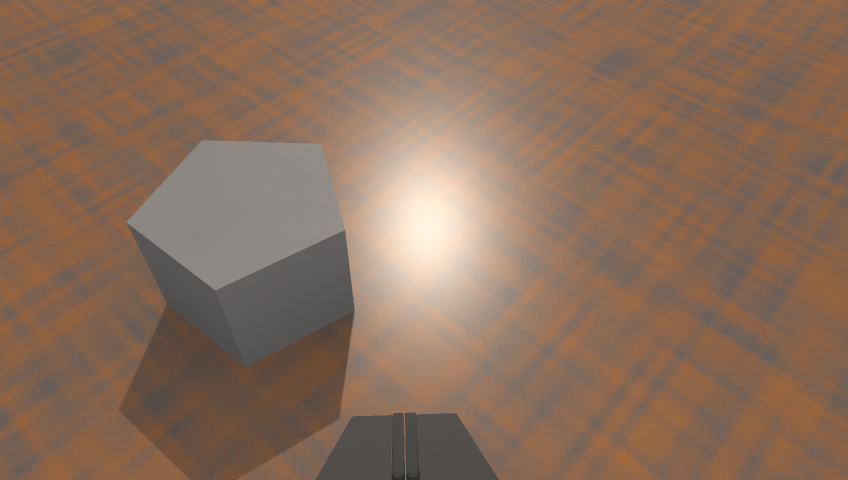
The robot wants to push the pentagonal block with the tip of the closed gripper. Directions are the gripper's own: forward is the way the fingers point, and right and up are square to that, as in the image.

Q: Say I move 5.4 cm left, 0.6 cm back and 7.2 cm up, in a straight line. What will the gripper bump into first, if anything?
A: Nothing

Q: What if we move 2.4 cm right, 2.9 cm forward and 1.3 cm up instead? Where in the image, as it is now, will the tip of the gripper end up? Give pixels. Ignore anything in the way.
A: (512, 317)

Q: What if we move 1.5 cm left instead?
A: (321, 449)
